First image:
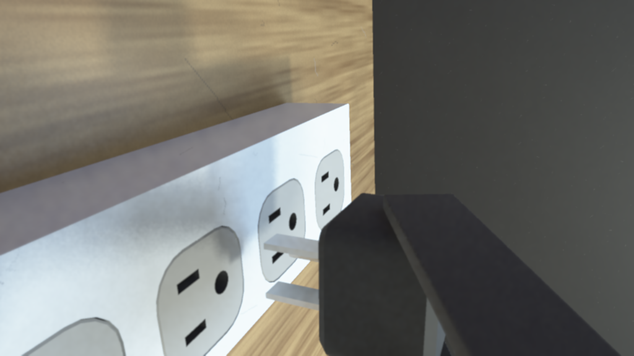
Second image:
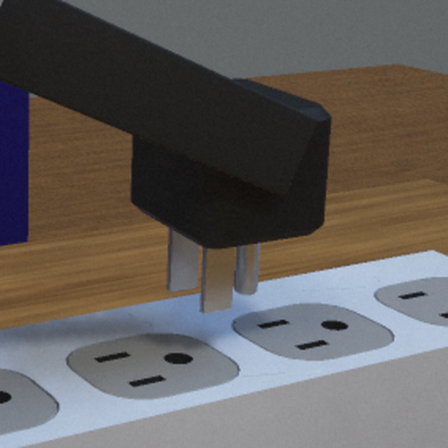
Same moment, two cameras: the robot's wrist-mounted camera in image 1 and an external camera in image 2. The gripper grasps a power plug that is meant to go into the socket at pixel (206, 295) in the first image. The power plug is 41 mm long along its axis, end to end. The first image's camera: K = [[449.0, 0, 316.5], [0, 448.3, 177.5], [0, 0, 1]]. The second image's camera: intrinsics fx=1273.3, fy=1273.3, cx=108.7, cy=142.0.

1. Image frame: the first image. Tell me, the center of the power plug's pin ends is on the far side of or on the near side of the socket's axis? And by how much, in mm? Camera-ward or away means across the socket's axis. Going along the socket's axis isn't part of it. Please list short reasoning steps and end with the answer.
The first image: tip at (280, 256), socket at (206, 295)
The second image: tip at (220, 296), socket at (152, 364)
Let g be the gap along the axis, d the offset away from the first image's camera, and s the offset downward in the first image
s ≈ -11.8 mm
In the first image it looks 15.0 mm out along the axis: 0.83 g + 0.55 d + 0.04 s = 15.0
In the second image it looks 13.0 mm across the axis (right is positive): 1.0 d - 0.01 s = 13.0
Solving: g = 10.1 mm, d = 12.9 mm
Final answer: far side, 12.9 mm

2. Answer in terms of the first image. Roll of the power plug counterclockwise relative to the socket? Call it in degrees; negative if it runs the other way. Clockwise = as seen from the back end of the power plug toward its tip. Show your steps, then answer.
Across its tip, its midline runs from (279, 230) to (280, 282)
Matched to the socket, that would run from (278, 230) to (281, 281)
So it's rolled about 2° clockwise
Final answer: -2

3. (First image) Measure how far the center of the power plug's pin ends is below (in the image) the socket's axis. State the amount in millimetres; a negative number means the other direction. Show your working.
Tip at (280, 256), socket at (206, 295)
Gap along the axis ≈ 10.0 mm
Pushed straight in, it lands at (245, 251)
Its miss has a component of 50.1 px toward the top of the picture
Scale that way ≈ 4.25 px/mm
Offset = 50.1 / 4.25 = 11.8 mm
Final answer: -11.8

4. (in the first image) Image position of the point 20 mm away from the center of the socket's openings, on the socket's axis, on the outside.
(285, 312)

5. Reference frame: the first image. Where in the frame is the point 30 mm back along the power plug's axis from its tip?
(398, 279)

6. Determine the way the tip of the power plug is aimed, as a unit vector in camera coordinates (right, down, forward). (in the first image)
[-0.92, -0.10, 0.39]

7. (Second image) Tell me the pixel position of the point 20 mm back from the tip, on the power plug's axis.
(225, 199)

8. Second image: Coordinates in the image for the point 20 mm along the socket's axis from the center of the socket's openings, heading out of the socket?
(155, 264)

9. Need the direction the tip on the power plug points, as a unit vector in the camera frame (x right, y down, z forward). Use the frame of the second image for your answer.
[-0.03, 0.97, 0.25]

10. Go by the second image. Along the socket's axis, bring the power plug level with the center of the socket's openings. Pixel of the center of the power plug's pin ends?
(218, 343)

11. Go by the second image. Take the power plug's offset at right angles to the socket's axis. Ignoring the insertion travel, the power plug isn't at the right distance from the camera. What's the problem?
It's too far from the camera.

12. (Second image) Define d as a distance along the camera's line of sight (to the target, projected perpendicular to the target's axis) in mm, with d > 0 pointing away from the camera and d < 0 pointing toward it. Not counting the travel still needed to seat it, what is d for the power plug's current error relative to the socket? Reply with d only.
12.0
